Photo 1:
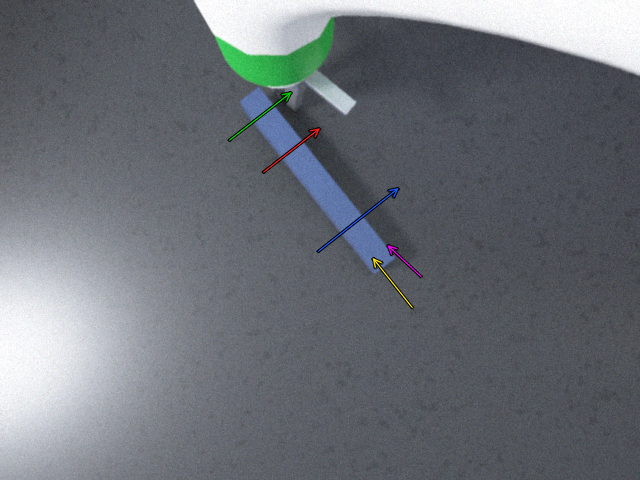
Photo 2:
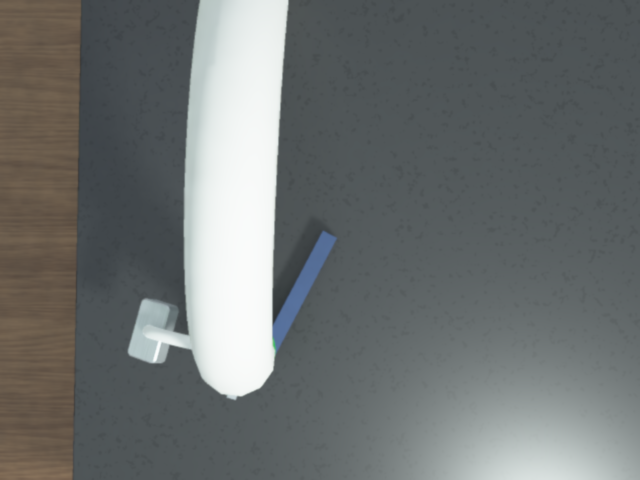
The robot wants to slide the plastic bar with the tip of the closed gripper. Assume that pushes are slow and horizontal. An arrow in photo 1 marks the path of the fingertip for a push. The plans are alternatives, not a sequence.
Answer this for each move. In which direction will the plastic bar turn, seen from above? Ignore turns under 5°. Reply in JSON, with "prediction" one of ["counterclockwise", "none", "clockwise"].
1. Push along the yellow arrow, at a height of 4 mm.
{"prediction": "none"}
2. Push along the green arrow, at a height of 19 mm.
{"prediction": "clockwise"}
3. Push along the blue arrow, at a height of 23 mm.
{"prediction": "counterclockwise"}
